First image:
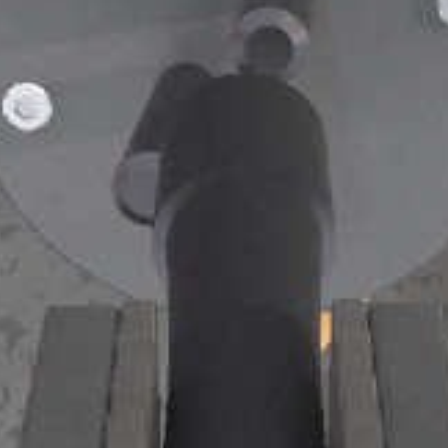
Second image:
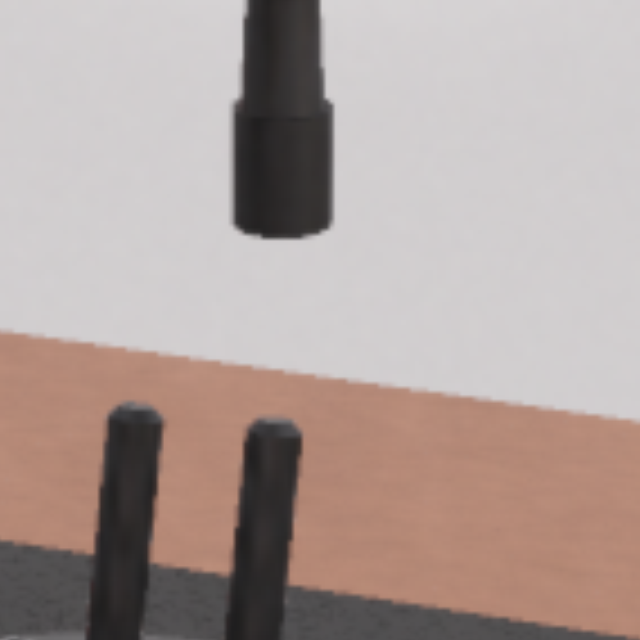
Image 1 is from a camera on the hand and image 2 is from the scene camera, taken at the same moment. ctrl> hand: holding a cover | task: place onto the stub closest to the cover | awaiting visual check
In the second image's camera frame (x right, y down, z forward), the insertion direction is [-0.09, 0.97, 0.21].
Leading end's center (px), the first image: (244, 146)
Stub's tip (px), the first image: (268, 49)
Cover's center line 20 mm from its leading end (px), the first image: (244, 275)
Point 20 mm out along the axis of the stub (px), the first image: (257, 104)
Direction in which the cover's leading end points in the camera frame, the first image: [-0.04, -0.40, 0.92]
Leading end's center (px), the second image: (282, 223)
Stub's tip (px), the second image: (275, 420)
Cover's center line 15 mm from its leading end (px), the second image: (282, 114)
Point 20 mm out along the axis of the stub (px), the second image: (291, 272)
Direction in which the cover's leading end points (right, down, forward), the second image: [0.02, 0.93, 0.36]
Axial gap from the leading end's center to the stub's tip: 26 mm
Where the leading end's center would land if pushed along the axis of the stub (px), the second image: (261, 419)
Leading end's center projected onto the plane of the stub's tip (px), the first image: (261, 68)

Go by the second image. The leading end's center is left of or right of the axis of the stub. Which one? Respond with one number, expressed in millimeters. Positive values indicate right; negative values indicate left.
-2

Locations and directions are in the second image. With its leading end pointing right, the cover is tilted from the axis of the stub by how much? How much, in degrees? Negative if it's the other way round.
5.5

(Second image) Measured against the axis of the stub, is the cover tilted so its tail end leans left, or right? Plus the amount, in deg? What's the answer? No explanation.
5.5° left

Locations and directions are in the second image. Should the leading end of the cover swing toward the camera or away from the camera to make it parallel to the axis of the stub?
Toward

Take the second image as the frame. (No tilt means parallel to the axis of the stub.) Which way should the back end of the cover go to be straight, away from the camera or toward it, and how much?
Away from the camera, 9.2 degrees.
